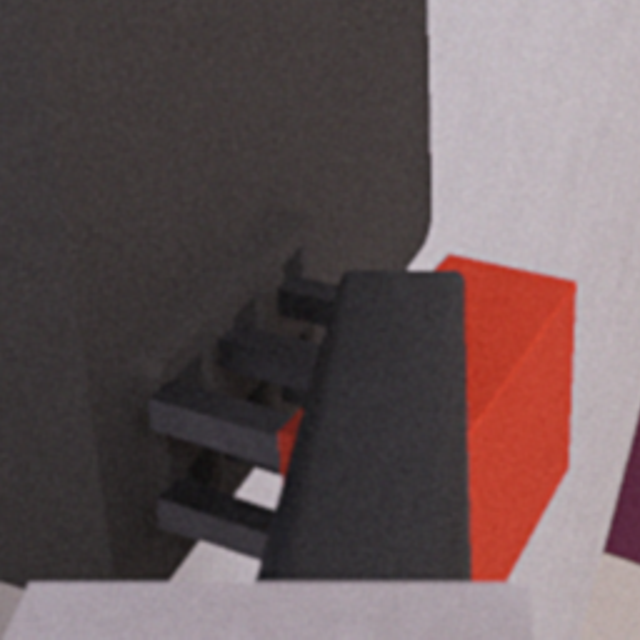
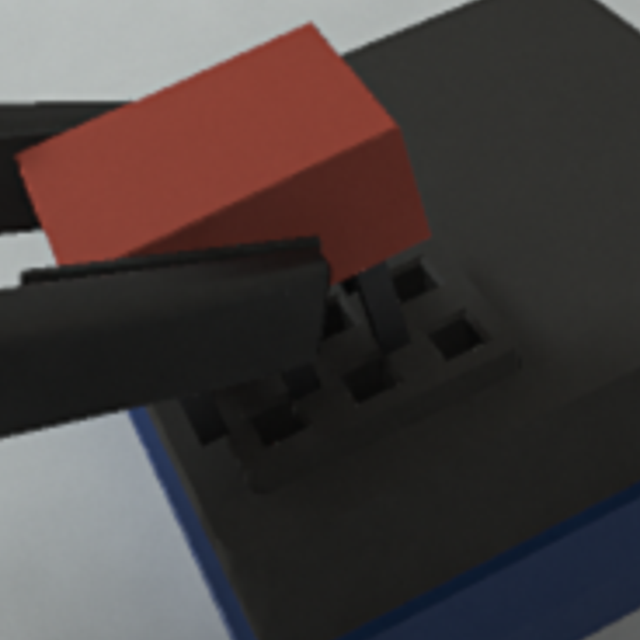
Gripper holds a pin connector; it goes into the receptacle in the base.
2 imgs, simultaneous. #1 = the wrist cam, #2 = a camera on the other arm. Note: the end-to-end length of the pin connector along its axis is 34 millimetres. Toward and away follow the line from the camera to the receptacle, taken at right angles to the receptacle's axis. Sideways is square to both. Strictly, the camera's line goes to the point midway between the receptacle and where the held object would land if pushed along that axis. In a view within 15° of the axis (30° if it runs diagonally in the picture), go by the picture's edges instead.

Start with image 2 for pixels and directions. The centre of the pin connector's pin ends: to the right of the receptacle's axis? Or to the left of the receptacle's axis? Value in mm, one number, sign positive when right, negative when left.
-7.4
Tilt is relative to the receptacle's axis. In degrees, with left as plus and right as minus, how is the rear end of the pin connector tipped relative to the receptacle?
+4°
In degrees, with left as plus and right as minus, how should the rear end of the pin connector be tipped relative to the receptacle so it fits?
-4°
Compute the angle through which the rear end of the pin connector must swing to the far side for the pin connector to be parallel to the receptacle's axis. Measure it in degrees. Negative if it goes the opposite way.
1
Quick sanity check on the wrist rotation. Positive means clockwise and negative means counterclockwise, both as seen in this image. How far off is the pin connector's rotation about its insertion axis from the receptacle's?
2°
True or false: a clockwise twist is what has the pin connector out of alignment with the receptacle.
True
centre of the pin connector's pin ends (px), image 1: (230, 391)
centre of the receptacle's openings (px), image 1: (253, 369)
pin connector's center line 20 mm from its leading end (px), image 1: (389, 437)
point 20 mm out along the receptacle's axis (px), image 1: (410, 403)
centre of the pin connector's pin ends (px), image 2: (285, 353)
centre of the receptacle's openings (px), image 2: (346, 346)
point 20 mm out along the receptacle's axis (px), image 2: (314, 224)
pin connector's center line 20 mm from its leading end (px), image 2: (237, 236)
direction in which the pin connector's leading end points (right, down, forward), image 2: [0.24, 0.74, 0.63]
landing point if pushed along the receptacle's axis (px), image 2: (287, 360)
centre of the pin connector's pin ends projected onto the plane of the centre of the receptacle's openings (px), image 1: (221, 389)
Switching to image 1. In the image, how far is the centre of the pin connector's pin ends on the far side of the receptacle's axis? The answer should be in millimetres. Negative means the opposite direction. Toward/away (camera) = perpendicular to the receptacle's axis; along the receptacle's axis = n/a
-6.8
